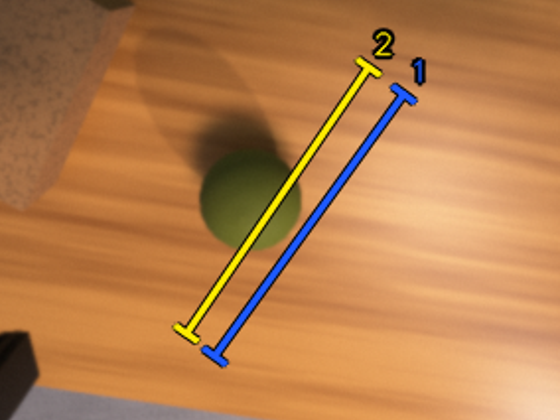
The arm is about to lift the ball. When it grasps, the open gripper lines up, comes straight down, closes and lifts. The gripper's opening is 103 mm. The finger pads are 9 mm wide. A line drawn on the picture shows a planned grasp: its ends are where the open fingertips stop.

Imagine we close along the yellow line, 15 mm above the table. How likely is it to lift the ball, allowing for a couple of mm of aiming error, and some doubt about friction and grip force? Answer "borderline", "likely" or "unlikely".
likely
